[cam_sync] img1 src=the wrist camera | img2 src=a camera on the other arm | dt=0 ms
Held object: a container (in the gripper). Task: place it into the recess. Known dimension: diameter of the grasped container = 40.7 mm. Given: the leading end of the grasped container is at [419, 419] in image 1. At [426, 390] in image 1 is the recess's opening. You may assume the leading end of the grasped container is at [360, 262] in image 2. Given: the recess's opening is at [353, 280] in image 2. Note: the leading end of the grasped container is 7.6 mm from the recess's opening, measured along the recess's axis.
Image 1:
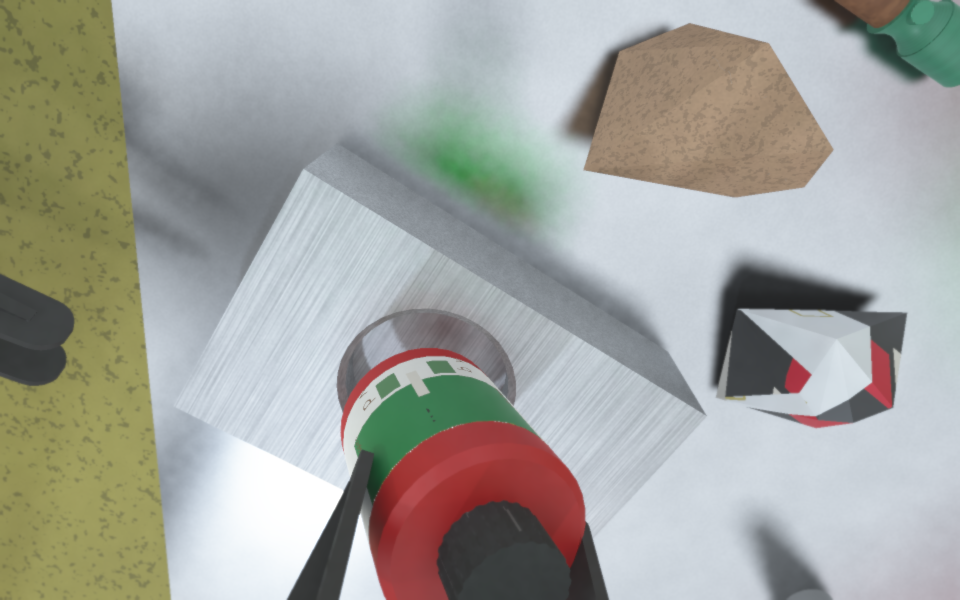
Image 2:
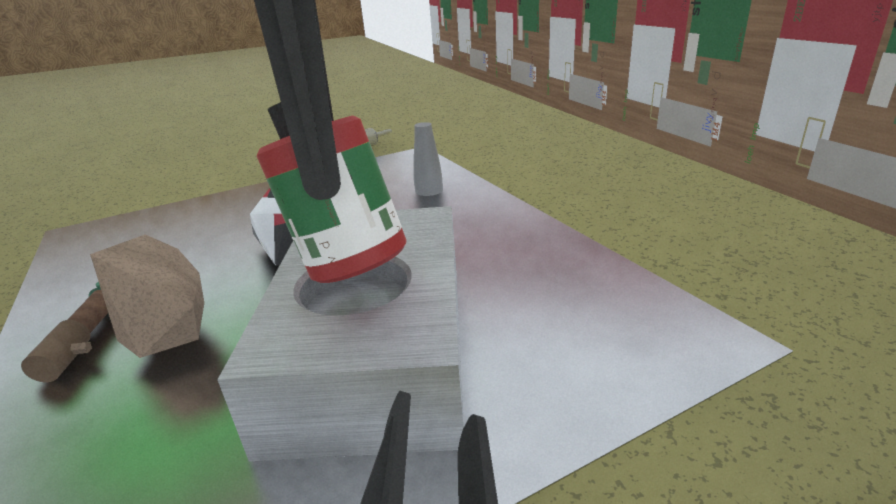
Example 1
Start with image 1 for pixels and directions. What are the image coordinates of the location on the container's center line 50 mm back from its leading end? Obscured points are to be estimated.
[483, 537]
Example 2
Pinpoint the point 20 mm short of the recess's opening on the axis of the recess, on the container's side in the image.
[420, 434]
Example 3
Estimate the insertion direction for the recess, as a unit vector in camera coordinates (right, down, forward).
[0.00, -0.38, 0.92]
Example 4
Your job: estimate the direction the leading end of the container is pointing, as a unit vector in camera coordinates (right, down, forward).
[-0.33, -0.27, 0.91]
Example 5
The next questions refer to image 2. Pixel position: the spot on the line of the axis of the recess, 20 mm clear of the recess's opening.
[344, 236]
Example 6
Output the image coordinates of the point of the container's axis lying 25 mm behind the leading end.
[336, 204]
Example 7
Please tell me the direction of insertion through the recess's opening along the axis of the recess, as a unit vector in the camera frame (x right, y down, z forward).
[0.07, 0.87, 0.49]
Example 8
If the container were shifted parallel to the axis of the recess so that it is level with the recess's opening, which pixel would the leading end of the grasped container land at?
[363, 278]
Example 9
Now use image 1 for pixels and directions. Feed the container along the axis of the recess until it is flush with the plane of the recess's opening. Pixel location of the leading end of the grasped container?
[421, 403]
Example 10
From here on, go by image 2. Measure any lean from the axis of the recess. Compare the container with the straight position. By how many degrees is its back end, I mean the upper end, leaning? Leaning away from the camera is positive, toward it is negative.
+16°
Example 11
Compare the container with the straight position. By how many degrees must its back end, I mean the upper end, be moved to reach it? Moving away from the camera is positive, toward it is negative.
-16°
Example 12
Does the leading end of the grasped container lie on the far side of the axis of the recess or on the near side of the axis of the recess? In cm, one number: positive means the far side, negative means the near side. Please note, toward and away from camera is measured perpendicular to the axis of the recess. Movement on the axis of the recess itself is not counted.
0.00
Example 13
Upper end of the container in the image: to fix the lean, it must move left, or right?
right
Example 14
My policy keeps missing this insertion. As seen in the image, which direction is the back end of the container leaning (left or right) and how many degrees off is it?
Left, 12 degrees
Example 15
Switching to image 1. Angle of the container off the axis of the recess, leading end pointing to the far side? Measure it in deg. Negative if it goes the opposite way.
9
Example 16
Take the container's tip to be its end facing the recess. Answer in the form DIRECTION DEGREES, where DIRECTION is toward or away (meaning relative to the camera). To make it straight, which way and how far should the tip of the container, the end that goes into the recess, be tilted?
toward 9
